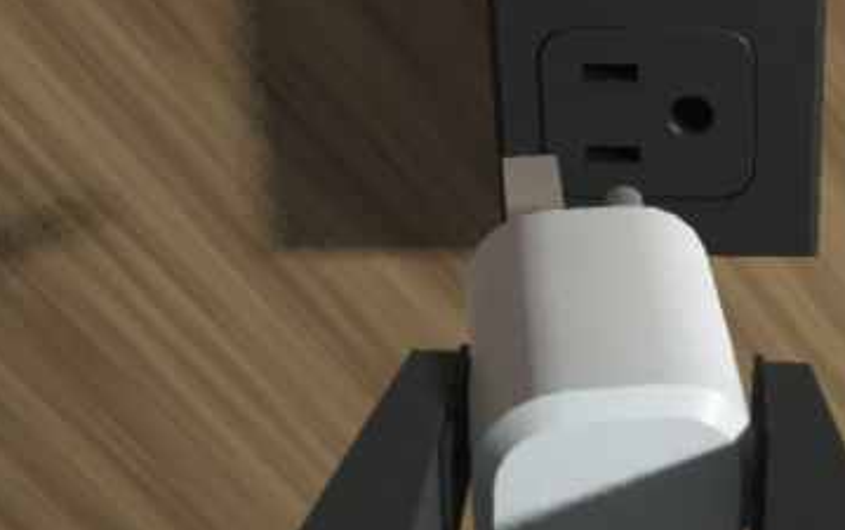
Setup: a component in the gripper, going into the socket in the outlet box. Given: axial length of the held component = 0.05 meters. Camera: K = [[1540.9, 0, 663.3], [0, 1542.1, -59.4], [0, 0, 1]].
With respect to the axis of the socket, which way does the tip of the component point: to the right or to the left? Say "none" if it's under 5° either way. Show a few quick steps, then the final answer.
Tip at [573, 203]
50 mm back along its center line: [618, 503]
If it were straight, that would be at [523, 515]
The difference has a component of 92.7 px to the right
At about 11.06 px/mm, that's 92.7 / 11.06 = 8.4 mm
Its rear end leans asin(8.4 / 50) = 10° that way, so its tip points to the left
Answer: left
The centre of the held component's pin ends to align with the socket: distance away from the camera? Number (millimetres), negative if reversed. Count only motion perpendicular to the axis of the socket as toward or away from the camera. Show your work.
Tip at [573, 203], socket at [647, 115]
Gap along the axis ≈ 23.9 mm
Pushed straight in, it lands at [589, 103]
Its miss has a component of 5.5 px nearer to the camera
Scale that way ≈ 6.45 px/mm
Offset = 5.5 / 6.45 = 0.9 mm
Answer: +0.9
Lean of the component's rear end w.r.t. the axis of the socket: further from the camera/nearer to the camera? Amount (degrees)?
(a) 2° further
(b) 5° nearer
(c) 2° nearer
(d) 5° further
c
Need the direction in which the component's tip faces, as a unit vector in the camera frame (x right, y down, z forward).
[-0.14, -0.39, 0.91]
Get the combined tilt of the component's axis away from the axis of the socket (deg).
10
